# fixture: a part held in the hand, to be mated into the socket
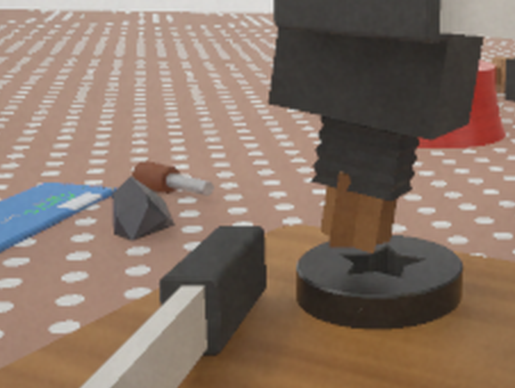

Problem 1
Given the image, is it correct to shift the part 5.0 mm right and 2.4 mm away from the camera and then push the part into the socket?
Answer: No. Swing the part's upper end 7.5° left, pivoting on its tip. Roll it 5.2° clockwise, as seen from its upper end. Then make that move, and slide it straight in.
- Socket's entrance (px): [380, 261]
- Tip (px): [354, 241]
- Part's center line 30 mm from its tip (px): [378, 81]
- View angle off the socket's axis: 68.5°
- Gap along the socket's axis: 5.0 mm
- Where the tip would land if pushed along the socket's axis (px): [353, 266]
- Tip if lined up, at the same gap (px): [381, 236]
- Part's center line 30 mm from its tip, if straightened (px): [356, 80]
